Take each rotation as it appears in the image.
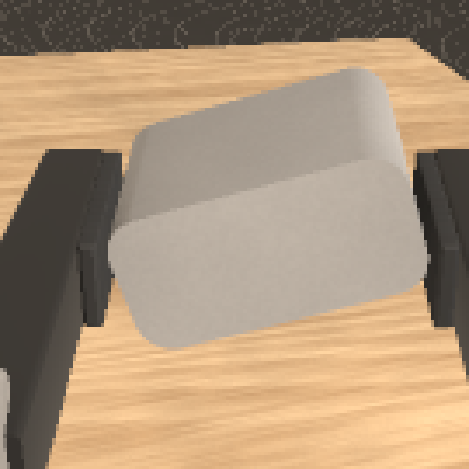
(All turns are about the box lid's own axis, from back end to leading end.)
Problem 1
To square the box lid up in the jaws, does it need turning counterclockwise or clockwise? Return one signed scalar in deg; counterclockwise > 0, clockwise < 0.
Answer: -17
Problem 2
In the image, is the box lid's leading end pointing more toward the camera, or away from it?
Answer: away
